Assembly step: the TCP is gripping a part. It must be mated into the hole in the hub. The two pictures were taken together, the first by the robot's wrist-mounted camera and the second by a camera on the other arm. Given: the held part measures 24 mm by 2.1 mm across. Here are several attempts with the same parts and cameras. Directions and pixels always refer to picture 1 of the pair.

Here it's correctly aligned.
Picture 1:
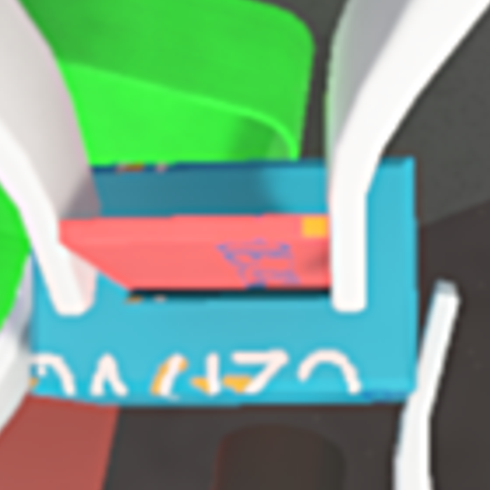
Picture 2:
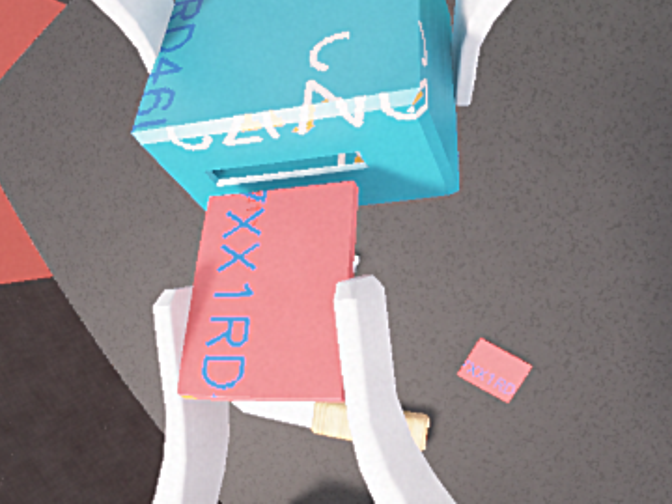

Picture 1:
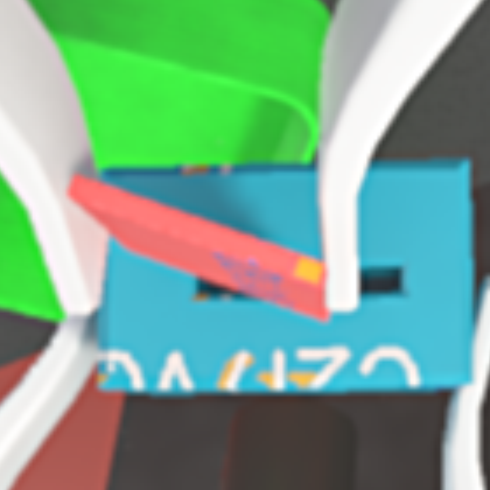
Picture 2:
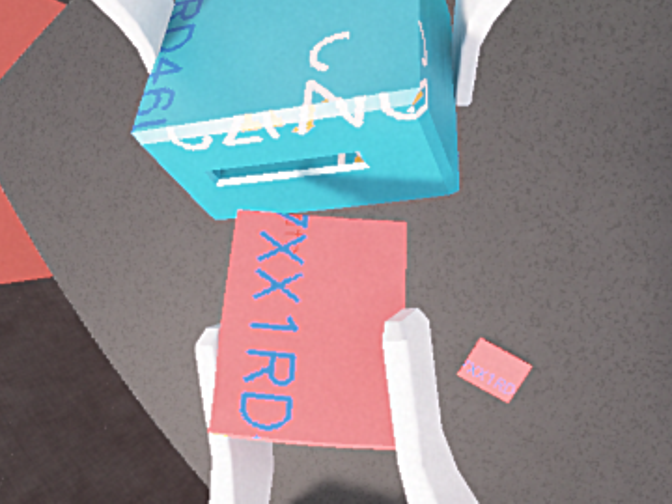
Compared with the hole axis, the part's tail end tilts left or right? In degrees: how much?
right, 1 degree
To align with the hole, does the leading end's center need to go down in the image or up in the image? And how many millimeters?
up, 0.6 mm
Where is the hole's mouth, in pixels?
(298, 280)
